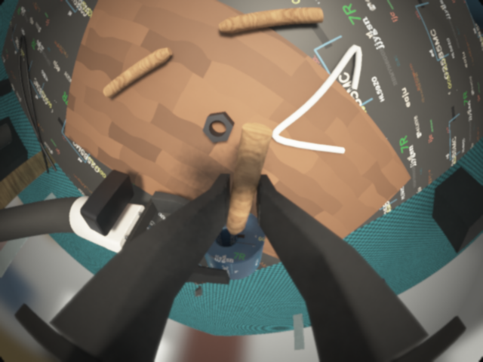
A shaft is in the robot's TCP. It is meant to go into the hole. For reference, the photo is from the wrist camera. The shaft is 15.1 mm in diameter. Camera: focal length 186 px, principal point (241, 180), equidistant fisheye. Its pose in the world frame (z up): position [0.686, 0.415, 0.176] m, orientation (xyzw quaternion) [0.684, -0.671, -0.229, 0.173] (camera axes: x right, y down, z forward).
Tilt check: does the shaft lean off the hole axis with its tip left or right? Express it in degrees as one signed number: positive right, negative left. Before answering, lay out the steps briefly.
Tip at (234, 230)
50 mm back along its center line: (244, 185)
If it were straight, that would be at (231, 183)
The difference has a component of 12.6 px right
At about 1.65 px/mm, that's 12.6 / 1.65 = 7.6 mm
Its tail end leans asin(7.6 / 50) = 9° that way, so its tip points left
=> -9
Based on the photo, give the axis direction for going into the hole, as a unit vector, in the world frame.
[-0.99, 0.02, -0.14]
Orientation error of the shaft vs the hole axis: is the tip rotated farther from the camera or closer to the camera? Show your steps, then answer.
Tip at (234, 230)
50 mm back along its center line: (244, 185)
If it were straight, that would be at (231, 183)
The difference has a component of 1.6 px closer to the camera
At about 1.11 px/mm, that's 1.6 / 1.11 = 1.4 mm
Its tail end leans asin(1.4 / 50) = 2° that way, so its tip points farther from the camera
=> Farther
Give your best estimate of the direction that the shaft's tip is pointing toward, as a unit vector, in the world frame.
[-0.98, 0.17, -0.13]
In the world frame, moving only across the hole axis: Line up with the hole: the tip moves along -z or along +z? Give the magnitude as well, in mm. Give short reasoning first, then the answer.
Move right ≈ -6.5 mm, along [0.01, -0.98, -0.18]
Move farther from the camera ≈ -2.2 mm, along [0.14, 0.18, -0.97]
z: -6.5 × -0.18 + -2.2 × -0.97 = 3.3 mm
=> 3.3 mm +z
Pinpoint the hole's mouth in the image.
(226, 236)
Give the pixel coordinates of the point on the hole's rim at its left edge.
(215, 237)
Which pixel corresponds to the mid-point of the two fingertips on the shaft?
(243, 189)
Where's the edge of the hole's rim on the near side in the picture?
(227, 245)
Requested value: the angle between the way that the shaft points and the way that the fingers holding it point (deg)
67
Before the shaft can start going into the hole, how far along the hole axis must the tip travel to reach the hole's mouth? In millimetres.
4.8 mm
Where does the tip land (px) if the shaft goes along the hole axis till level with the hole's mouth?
(234, 233)
